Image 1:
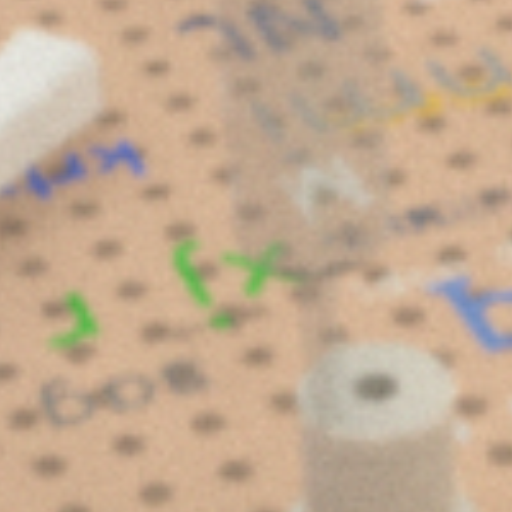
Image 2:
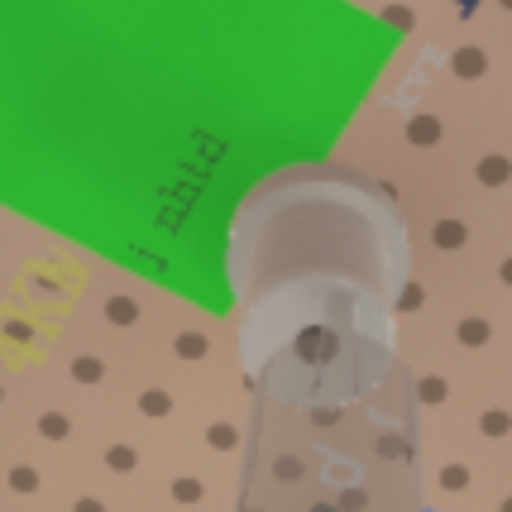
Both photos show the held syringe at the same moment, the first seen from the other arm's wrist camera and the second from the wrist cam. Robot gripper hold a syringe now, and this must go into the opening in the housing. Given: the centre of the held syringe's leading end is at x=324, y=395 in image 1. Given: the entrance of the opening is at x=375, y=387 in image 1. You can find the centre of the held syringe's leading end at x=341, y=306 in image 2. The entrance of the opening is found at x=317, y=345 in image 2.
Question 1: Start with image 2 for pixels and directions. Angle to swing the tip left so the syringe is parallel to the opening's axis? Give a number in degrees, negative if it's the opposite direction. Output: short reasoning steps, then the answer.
Tip at x=341, y=306
30 mm back along its center line: x=331, y=480
If it were straight, that would be at x=344, y=498
The difference has a component of 13.3 px left
At about 13.8 px/mm, that's 13.3 / 13.8 = 1.0 mm
Its back end leans asin(1.0 / 30) = 2° that way, so its tip points right
Answer: +2

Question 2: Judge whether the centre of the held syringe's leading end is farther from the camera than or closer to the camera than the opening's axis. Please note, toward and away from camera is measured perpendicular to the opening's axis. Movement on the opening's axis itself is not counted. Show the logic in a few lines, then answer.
Image 2: tip at x=341, y=306, opening at x=317, y=345
Image 1: tip at x=324, y=395, opening at x=375, y=387
Let g be the gap along the axis, d the offset away from image 2's camera, and s the offset to the right in image 2
s ≈ 2.2 mm
In image 2 it looks -3.5 mm out along the axis: 0.49 g + 0.87 d - 0.01 s = -3.5
In image 1 it looks -0.6 mm out along the axis: 0.79 g + 0.47 d + 0.39 s = -0.6
Solving: g = 0.8 mm, d = -4.4 mm
Answer: closer

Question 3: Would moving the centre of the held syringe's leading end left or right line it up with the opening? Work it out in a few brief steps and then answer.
Tip at x=341, y=306, opening at x=317, y=345
Gap along the axis ≈ 0.9 mm
Pushed straight in, it lands at x=341, y=301
Its miss has a component of 24.2 px right
Scale that way ≈ 11.08 px/mm
Offset = 24.2 / 11.08 = 2.2 mm
Answer: left

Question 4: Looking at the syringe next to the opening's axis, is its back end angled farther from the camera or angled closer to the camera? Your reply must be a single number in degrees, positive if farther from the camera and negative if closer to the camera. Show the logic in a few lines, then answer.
Tip at x=341, y=306
30 mm back along its center line: x=331, y=480
If it were straight, that would be at x=344, y=498
The difference has a component of 17.5 px closer to the camera
At about 11.39 px/mm, that's 17.5 / 11.39 = 1.5 mm
Its back end leans asin(1.5 / 30) = 3° that way, so its tip points farther from the camera
Answer: -3
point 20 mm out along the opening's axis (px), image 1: x=367, y=201
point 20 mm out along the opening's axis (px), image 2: x=315, y=467
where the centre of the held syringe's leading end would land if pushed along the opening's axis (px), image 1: x=324, y=404

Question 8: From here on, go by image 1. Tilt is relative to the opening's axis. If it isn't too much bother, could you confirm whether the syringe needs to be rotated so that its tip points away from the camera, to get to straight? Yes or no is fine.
No
